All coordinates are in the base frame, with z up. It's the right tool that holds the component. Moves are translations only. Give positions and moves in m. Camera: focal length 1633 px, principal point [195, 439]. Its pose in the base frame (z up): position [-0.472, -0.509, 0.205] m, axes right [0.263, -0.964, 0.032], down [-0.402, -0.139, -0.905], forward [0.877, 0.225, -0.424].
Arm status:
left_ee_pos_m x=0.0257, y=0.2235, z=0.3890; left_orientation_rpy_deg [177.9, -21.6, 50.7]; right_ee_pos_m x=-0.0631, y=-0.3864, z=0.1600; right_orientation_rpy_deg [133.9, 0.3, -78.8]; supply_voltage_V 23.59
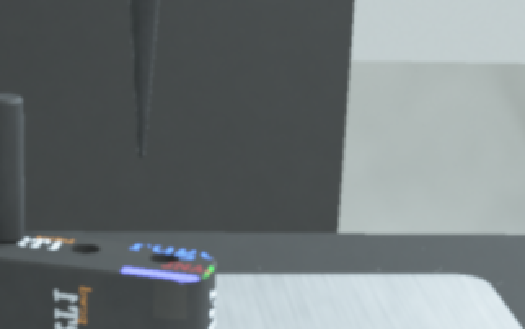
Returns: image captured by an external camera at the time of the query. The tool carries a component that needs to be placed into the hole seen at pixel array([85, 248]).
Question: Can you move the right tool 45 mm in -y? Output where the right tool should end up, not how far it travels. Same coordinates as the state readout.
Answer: x=-0.0631, y=-0.4314, z=0.1600
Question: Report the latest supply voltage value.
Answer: 23.59 V
